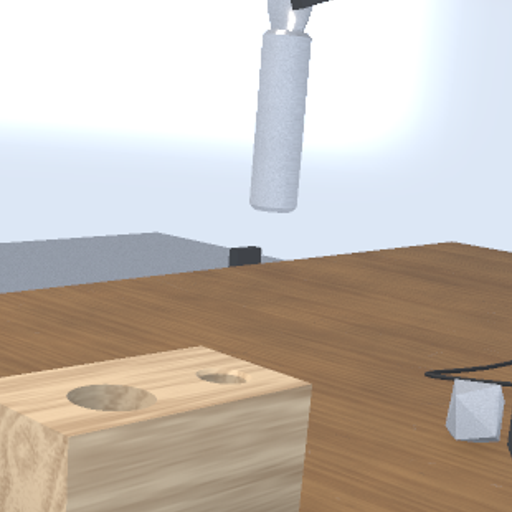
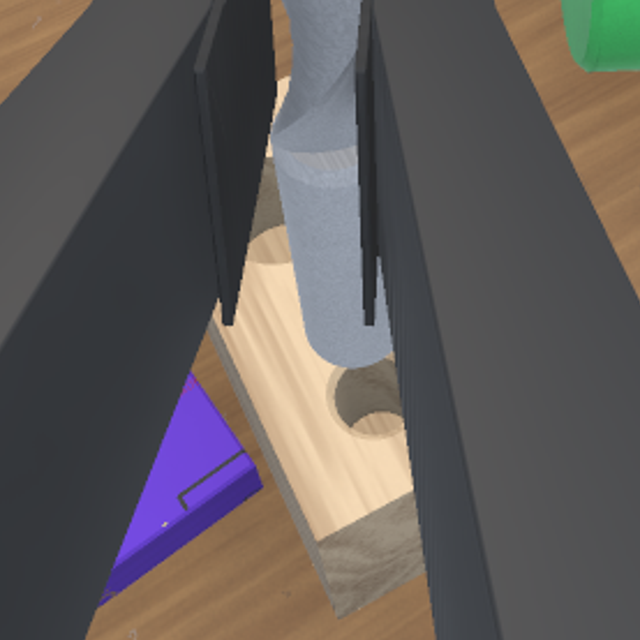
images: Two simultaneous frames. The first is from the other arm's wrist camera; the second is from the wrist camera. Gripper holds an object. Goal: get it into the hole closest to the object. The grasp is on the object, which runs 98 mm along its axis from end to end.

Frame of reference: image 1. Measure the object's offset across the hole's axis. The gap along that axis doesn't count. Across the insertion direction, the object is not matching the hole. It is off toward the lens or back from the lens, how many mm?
Back from the lens, 3.0 mm.
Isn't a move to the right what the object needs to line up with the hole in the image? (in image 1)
No
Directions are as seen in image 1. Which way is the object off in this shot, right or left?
It's off to the right.
